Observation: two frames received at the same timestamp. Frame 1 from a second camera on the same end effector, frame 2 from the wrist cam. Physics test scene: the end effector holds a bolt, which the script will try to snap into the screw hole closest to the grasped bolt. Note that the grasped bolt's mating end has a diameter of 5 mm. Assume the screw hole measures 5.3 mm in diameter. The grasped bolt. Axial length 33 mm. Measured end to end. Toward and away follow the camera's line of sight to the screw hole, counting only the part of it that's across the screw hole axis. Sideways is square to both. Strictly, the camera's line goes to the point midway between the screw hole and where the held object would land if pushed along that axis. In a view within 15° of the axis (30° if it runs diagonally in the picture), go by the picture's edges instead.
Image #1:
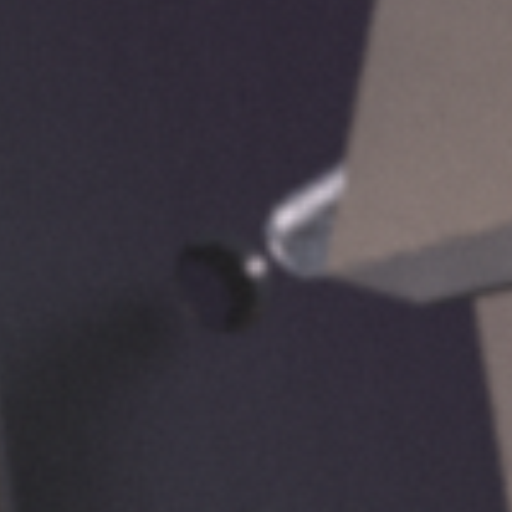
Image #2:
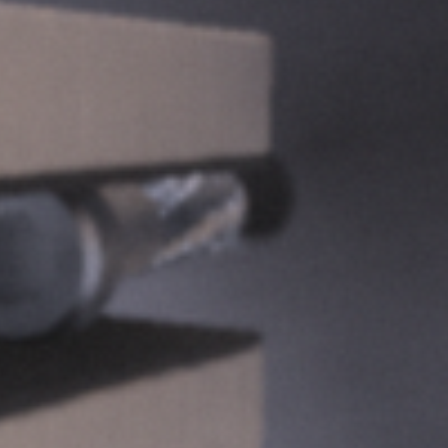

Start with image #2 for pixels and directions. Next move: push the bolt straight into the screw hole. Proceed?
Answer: Yes. It's lined up and straight, so push it straight in.
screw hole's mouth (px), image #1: [222, 282]
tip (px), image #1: [304, 237]
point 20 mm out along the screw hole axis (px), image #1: [427, 166]
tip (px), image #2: [205, 206]
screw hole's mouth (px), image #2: [244, 197]
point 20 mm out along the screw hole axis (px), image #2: [152, 222]
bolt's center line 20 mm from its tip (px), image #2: [100, 234]
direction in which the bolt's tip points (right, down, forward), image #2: [0.38, 0.02, 0.93]
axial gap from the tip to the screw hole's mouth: 8.7 mm
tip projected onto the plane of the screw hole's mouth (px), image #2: [241, 196]
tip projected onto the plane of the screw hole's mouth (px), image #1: [221, 284]
